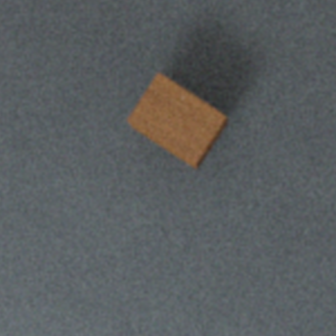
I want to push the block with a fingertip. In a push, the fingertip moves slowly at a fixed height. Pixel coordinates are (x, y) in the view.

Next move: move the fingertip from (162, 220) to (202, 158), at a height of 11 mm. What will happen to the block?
It slides, and turns counterclockwise by about 35° (seen from above).
